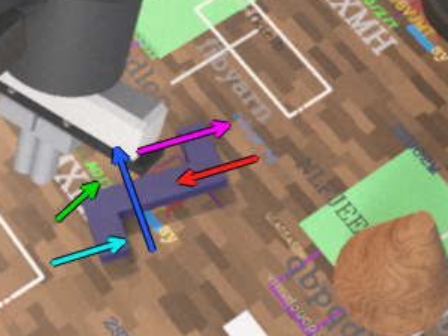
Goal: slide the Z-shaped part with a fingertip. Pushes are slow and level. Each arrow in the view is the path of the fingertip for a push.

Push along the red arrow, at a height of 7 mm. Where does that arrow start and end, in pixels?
From (255, 158) to (180, 180)

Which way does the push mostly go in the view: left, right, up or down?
left

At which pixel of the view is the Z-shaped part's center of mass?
(154, 190)

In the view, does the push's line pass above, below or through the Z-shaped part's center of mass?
Through it

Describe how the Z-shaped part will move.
It slides along with almost no turn.
